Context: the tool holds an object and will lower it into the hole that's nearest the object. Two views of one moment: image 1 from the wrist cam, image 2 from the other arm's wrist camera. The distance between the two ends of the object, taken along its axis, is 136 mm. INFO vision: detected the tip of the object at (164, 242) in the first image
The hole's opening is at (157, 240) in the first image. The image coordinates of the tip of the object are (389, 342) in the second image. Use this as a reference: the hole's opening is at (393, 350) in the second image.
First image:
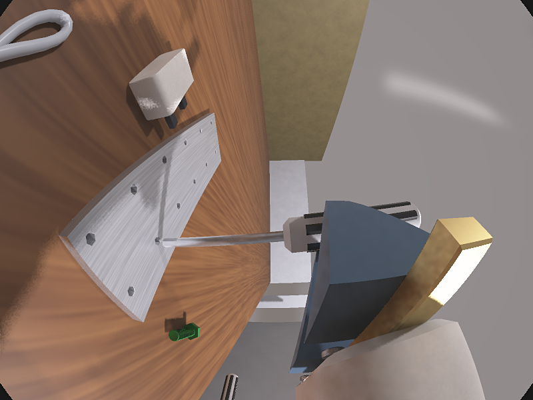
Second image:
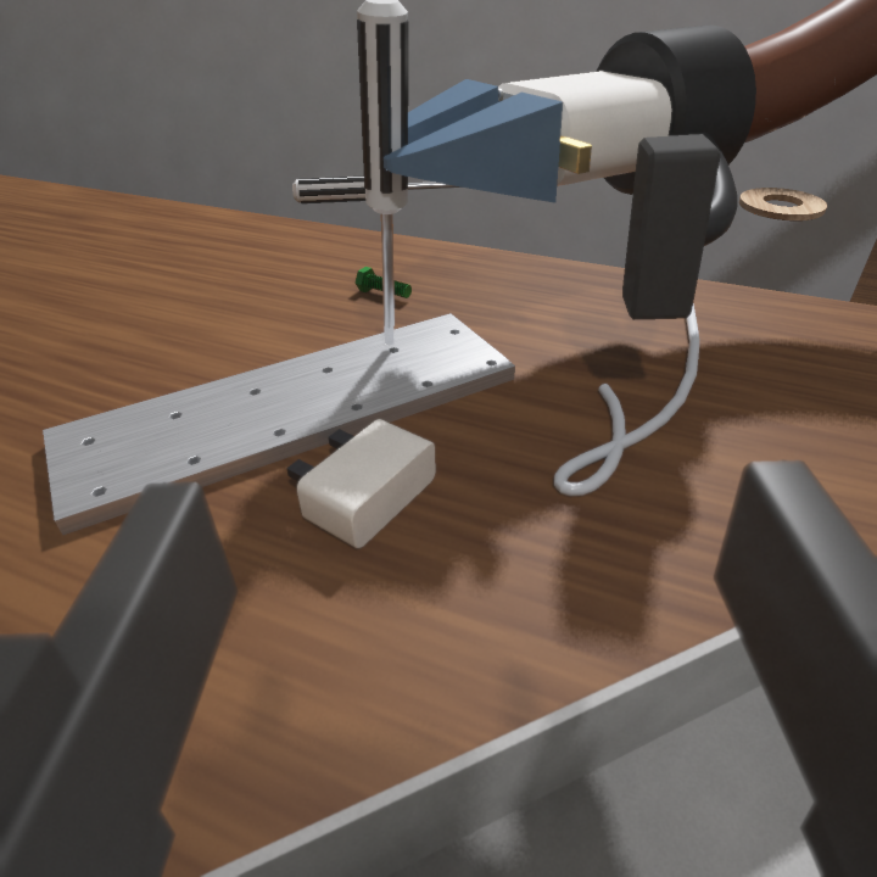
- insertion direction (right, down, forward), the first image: [-1.00, 0.02, 0.06]
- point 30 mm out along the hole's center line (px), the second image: (389, 292)

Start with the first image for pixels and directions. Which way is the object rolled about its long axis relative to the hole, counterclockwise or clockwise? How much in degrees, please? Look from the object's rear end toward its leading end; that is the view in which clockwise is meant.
Hard to tell from this view: probably between 16° clockwise and 13° counterclockwise. I'd look again from closer, or from another side.

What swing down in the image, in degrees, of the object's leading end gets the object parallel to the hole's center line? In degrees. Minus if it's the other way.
-4

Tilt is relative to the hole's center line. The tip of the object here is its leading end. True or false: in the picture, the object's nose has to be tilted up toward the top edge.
True
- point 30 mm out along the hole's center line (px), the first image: (206, 243)
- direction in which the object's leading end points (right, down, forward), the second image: [-0.04, 0.72, 0.69]
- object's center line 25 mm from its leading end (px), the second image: (388, 296)
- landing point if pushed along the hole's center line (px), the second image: (390, 348)
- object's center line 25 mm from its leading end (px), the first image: (203, 241)

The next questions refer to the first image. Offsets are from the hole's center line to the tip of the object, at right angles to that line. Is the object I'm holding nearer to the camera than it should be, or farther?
It's farther than it should be.

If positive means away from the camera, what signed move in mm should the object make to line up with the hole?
-2.1 mm
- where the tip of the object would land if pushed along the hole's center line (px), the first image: (159, 242)
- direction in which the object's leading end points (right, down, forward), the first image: [-0.99, 0.11, 0.12]
